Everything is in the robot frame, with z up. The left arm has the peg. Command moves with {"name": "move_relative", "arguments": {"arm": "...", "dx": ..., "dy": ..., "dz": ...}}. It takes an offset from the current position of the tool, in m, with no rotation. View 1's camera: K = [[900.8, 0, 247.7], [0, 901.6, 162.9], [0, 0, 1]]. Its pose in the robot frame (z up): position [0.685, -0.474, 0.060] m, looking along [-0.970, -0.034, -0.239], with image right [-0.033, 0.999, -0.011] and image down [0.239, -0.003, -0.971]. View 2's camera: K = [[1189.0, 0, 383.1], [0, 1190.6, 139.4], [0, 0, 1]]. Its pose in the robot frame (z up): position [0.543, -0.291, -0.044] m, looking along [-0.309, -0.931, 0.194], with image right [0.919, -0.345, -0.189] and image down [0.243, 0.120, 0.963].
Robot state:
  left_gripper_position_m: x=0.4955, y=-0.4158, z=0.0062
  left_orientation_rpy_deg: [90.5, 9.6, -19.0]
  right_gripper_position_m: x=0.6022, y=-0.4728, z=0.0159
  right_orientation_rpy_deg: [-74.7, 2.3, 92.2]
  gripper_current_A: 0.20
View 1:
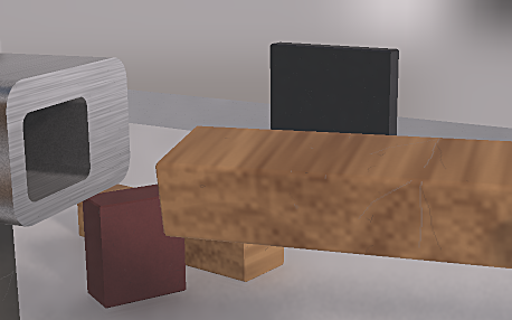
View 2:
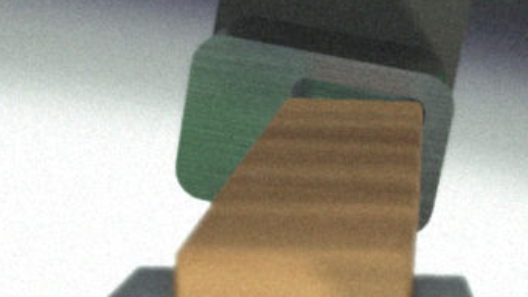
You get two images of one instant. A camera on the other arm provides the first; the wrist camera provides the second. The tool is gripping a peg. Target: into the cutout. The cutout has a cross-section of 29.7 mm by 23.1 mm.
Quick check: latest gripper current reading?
0.20 A
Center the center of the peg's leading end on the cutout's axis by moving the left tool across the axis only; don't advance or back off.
{"name": "move_relative", "arguments": {"arm": "left", "dx": -0.0005, "dy": 0.0002, "dz": 0.0053}}
